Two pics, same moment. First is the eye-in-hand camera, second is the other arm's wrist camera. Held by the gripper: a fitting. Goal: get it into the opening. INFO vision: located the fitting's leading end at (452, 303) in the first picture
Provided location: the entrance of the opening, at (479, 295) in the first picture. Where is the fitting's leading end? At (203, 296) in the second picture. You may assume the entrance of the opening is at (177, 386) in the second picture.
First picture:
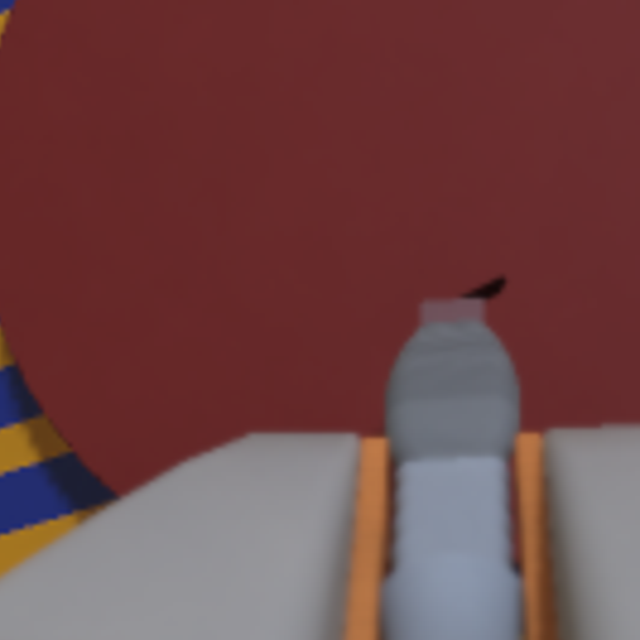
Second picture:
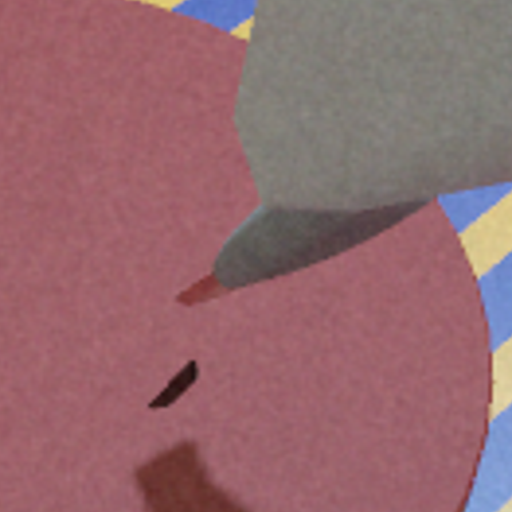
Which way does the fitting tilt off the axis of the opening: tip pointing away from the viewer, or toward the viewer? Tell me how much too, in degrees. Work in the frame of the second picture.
Away, 17°
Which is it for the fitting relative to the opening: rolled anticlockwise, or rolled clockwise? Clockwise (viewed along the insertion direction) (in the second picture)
Clockwise
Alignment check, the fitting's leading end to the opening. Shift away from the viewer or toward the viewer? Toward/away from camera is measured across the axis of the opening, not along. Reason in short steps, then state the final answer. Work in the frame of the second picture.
The second picture: tip at (203, 296), opening at (177, 386)
The first picture: tip at (452, 303), opening at (479, 295)
Let g be the gap along the axis, d the offset away from the second picture's camera, and s the offset to the right in the second picture
s ≈ 0.8 mm
In the second picture it looks 5.7 mm out along the axis: 0.65 g + 0.76 d = 5.7
In the first picture it looks 1.1 mm across the axis (down is positive): -0.94 d + 0.35 s = 1.1
Solving: g = 9.8 mm, d = -0.9 mm
So: Away
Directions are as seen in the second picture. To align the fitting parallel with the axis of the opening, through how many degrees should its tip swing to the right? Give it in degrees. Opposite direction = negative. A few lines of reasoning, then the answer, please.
Tip at (203, 296)
10 mm back along its center line: (291, 237)
If it were straight, that would be at (221, 177)
The difference has a component of 77.7 px to the right
At about 17.58 px/mm, that's 77.7 / 17.58 = 4.4 mm
Its tail end leans asin(4.4 / 10) = 26° that way, so its tip points to the left
So: 26
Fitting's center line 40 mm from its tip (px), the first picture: (452, 609)
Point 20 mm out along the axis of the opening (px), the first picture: (414, 279)
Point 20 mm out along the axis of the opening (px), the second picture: (208, 163)
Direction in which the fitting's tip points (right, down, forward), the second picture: [-0.39, 0.19, 0.90]
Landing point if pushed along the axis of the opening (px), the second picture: (188, 398)
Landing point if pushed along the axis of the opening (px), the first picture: (481, 310)
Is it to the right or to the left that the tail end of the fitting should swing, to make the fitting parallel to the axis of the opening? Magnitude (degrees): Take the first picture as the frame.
Left, 12°
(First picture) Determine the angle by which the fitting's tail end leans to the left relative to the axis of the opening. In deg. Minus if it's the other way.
-12
